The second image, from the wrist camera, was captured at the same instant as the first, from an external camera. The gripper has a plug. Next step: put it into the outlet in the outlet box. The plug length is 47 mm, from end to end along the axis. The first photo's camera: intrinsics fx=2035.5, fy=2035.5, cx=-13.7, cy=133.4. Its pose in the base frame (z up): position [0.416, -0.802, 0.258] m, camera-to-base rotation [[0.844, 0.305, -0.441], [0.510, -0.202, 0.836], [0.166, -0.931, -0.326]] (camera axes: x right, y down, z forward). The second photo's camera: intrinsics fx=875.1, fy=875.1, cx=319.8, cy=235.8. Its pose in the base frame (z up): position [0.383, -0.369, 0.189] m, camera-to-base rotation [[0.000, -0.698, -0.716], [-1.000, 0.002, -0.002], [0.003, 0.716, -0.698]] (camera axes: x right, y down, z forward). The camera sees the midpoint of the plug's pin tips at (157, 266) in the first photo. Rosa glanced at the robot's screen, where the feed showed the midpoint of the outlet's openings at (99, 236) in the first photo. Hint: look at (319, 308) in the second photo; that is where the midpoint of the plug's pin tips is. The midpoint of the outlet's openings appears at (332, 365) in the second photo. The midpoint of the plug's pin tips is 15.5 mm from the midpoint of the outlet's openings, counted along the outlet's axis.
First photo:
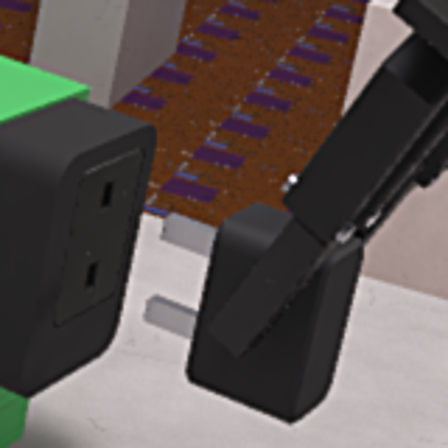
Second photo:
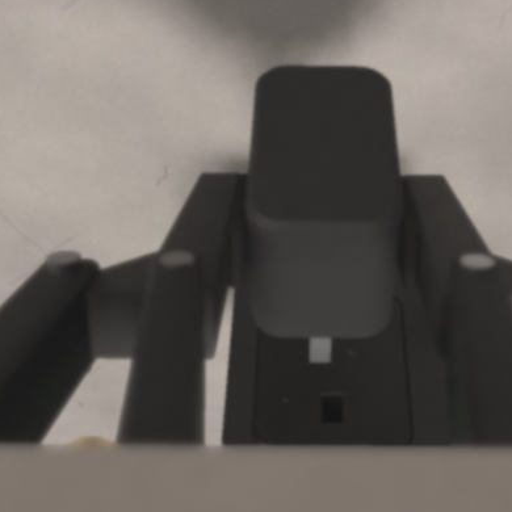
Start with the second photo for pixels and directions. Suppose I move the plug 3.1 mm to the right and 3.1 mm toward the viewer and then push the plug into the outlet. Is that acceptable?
Yes. It's already straight, so go ahead.

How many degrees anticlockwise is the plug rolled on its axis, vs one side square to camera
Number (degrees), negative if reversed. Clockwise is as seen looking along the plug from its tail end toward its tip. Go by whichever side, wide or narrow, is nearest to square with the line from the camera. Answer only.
+1
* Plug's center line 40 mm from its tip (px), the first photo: (304, 323)
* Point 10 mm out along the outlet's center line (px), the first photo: (134, 250)
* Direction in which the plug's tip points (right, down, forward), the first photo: [-0.83, -0.31, 0.46]
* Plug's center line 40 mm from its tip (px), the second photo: (323, 164)
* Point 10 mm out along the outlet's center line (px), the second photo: (333, 337)
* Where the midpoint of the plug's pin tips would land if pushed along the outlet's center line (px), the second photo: (318, 353)
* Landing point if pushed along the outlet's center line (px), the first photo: (102, 245)

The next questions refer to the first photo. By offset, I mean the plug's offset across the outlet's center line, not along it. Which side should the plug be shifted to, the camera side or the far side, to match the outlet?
The camera side, 4.0 mm.

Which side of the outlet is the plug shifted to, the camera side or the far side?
The far side, 4.0 mm.
